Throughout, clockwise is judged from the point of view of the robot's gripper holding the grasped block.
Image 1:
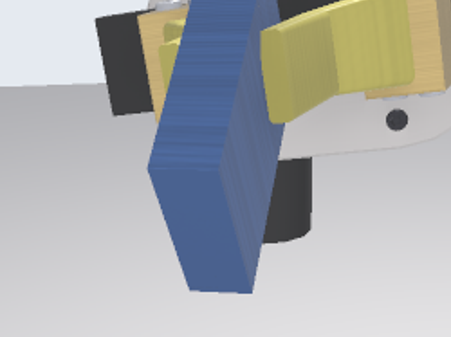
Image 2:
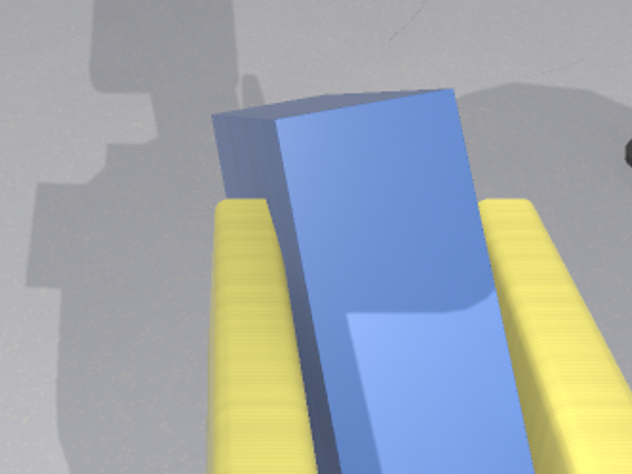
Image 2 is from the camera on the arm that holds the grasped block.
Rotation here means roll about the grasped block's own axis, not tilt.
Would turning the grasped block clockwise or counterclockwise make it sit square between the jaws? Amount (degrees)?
clockwise, 10 deg
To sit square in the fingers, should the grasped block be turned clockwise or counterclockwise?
clockwise
